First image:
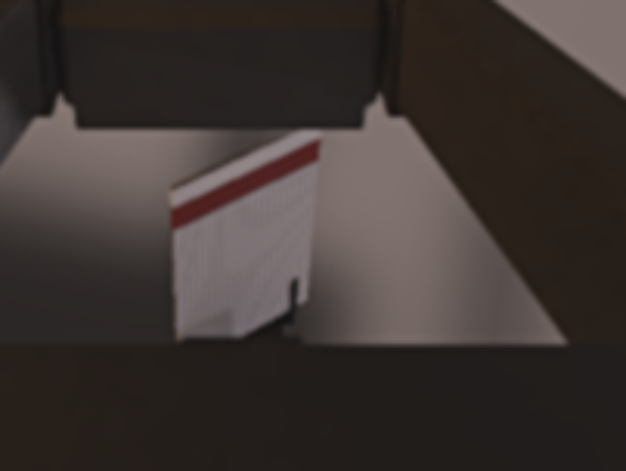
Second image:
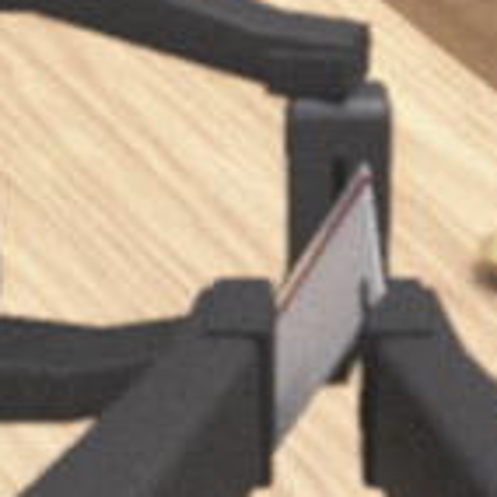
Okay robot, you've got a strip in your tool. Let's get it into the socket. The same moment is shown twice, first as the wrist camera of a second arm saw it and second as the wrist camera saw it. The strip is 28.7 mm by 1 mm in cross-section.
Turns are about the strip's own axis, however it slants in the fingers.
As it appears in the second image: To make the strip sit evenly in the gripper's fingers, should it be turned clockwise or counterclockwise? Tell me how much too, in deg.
31° counterclockwise
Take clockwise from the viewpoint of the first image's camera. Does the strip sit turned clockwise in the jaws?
no
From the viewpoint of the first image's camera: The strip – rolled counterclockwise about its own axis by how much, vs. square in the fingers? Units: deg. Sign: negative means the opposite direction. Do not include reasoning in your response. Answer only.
31
